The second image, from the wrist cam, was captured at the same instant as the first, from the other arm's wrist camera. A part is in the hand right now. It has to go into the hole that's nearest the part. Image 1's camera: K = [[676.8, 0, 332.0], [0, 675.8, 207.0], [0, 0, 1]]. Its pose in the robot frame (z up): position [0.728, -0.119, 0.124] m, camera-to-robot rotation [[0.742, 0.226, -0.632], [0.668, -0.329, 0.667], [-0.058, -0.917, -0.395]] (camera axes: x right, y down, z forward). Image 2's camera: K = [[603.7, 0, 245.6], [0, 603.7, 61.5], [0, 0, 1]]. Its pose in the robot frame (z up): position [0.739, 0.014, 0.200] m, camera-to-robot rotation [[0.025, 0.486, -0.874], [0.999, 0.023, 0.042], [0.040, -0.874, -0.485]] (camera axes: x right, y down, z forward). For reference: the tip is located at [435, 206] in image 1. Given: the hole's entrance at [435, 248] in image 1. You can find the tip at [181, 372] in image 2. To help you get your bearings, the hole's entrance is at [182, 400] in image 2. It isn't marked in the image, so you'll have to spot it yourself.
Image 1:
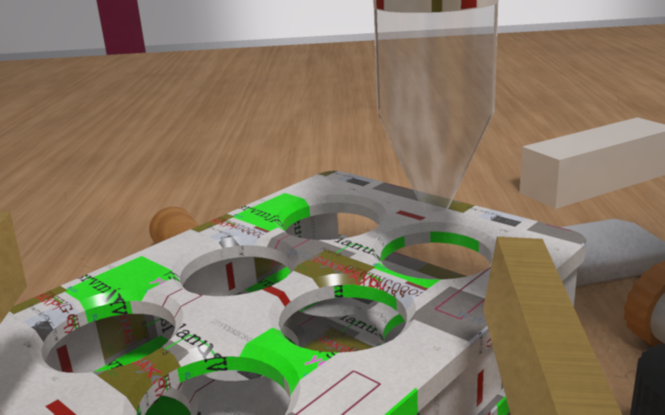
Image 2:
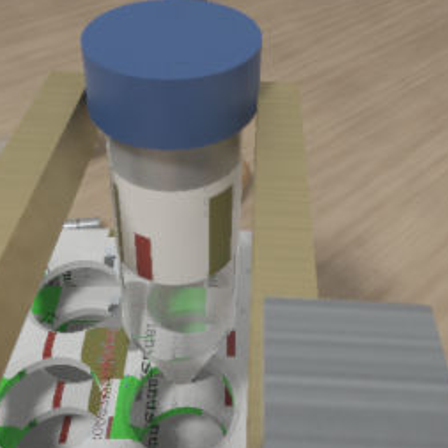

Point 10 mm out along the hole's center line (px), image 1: [435, 211]
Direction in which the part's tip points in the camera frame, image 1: [0.06, 0.92, 0.40]
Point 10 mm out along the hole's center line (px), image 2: [182, 376]
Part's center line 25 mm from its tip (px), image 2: [179, 304]
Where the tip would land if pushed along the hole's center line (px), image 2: [182, 400]
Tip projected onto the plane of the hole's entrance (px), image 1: [435, 248]
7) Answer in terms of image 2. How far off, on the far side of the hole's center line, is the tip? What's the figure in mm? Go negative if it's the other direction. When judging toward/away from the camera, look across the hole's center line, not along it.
0.1
